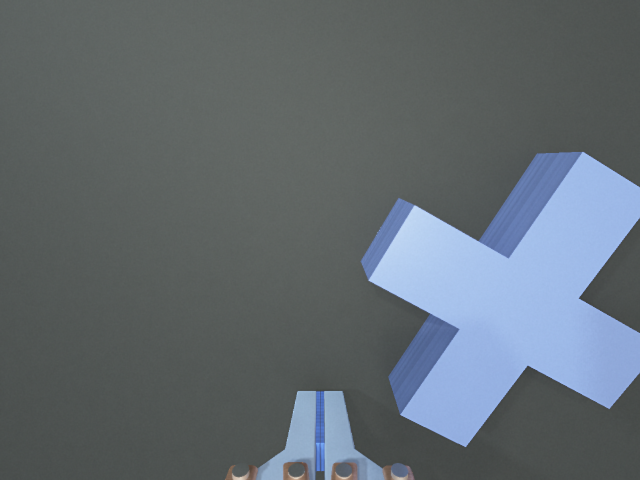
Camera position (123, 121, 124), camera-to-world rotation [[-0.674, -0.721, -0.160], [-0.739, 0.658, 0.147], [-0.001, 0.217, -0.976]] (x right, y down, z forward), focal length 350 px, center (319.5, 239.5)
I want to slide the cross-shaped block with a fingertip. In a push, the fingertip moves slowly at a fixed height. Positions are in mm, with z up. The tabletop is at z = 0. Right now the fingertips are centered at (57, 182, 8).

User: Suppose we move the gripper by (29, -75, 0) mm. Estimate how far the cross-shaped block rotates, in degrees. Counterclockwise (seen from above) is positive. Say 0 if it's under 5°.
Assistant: -33

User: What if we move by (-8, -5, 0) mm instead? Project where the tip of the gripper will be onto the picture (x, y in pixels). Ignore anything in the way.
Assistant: (342, 408)

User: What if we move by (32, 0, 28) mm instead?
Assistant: (245, 397)

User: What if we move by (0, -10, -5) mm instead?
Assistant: (339, 378)
